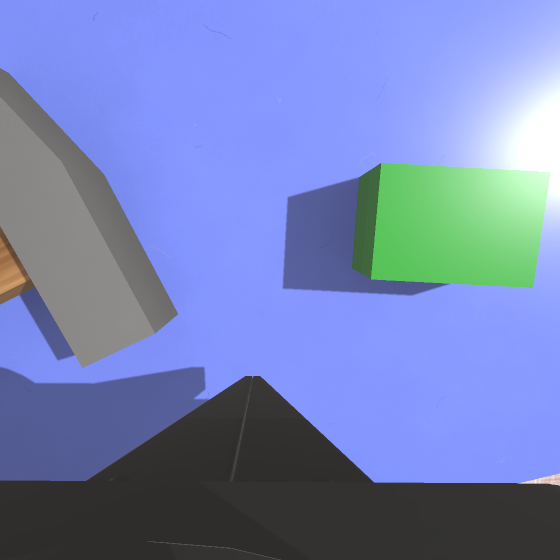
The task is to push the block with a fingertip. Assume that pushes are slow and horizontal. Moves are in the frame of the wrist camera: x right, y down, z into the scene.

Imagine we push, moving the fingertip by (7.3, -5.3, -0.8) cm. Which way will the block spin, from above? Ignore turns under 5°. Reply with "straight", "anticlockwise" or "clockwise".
straight
